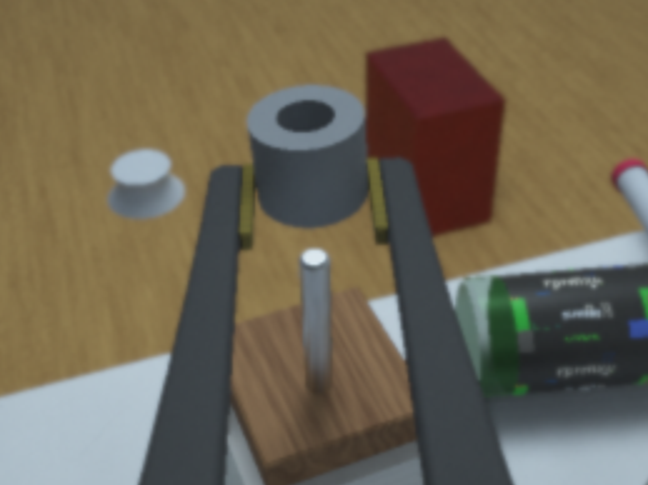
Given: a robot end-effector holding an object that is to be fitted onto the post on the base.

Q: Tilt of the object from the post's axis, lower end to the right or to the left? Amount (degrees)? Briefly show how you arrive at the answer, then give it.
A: Lower end at [313, 193]
10 mm back along its center line: [309, 153]
If it were straight, that would be at [311, 152]
The difference has a component of 2.3 px to the left
At about 5.19 px/mm, that's 2.3 / 5.19 = 0.4 mm
Its top leans asin(0.4 / 10) = 2° that way, so its lower end points to the right
=> Right, 2 degrees
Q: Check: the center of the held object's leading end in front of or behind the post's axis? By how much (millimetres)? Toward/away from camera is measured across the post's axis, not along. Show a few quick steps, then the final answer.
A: Lower end at [313, 193], post at [314, 257]
Gap along the axis ≈ 21.6 mm
Pushed straight on, it lands at [316, 273]
Its miss has a component of 16.0 px toward the viewer
Scale that way ≈ 3.12 px/mm
Offset = 16.0 / 3.12 = 5.1 mm
=> In front, 5.1 mm
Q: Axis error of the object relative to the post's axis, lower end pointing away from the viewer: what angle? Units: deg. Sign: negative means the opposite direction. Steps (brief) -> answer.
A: Lower end at [313, 193]
10 mm back along its center line: [309, 153]
If it were straight, that would be at [311, 152]
The difference has a component of 0.1 px away from the viewer
At about 3.0 px/mm, that's 0.1 / 3.0 = 0.0 mm
Its top leans asin(0.0 / 10) = 0° that way
=> 0
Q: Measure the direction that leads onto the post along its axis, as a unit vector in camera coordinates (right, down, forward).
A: [0.03, 0.79, 0.62]
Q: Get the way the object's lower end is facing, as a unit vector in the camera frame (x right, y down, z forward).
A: [0.08, 0.78, 0.62]
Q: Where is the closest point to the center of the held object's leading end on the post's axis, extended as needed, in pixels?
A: [311, 178]
